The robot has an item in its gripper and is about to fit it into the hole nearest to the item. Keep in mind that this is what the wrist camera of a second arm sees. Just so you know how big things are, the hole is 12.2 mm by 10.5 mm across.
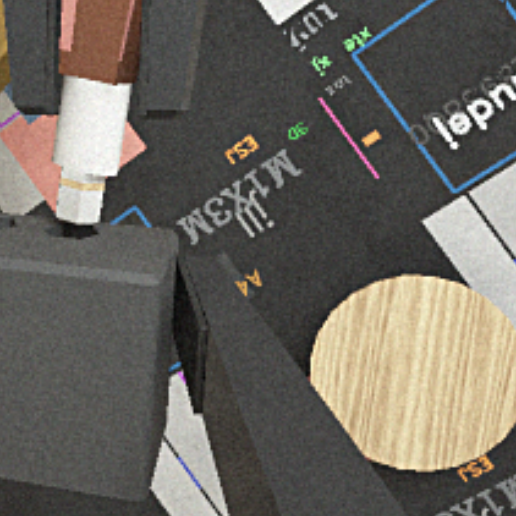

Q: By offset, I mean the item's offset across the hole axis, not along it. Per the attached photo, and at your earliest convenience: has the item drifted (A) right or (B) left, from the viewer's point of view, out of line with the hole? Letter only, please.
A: A
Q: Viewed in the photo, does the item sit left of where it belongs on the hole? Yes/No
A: No
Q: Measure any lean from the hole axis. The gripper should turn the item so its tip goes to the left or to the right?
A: So the tip goes to the right.
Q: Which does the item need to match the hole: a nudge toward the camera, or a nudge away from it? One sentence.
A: It needs a nudge toward the camera.
